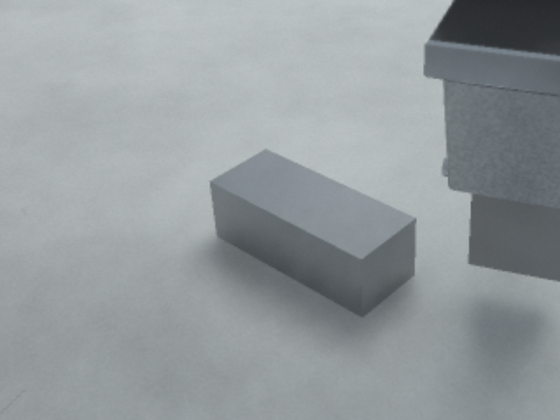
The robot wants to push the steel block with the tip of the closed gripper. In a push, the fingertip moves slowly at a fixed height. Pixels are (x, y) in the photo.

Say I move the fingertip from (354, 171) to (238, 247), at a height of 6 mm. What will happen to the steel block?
It slides, and turns counterclockwise by about 45° (seen from above).
